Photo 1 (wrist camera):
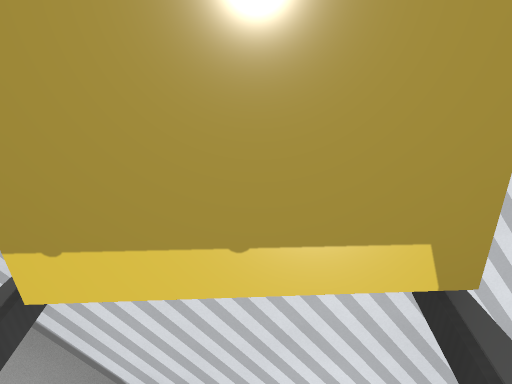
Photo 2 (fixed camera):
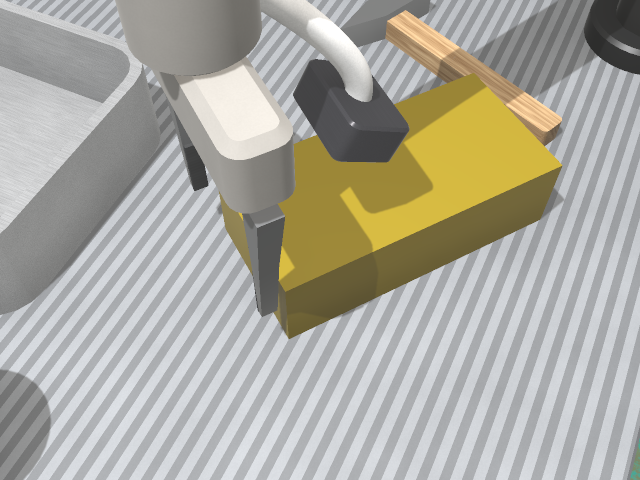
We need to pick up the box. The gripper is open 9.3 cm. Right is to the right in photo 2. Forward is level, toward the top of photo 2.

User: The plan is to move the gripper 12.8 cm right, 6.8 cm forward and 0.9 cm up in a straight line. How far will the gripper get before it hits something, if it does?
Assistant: About 0.6 cm
